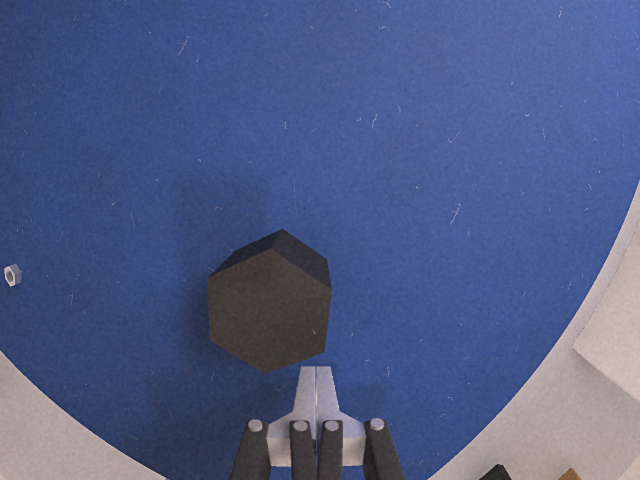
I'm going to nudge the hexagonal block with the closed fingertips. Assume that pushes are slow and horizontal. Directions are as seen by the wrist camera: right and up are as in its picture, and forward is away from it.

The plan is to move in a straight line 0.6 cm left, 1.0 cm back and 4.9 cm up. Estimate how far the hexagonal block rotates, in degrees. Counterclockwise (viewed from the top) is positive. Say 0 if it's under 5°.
24
